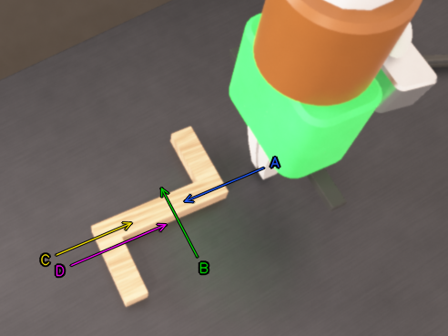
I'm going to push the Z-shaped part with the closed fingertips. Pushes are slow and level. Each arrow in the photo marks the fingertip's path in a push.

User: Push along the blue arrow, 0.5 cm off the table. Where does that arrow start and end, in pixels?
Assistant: From (263, 167) to (185, 201)

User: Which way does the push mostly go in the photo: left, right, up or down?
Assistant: left

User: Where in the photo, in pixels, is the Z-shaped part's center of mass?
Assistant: (160, 211)

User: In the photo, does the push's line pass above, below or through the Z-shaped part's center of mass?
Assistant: Through it

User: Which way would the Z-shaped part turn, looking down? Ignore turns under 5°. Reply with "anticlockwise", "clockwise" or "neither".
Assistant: neither
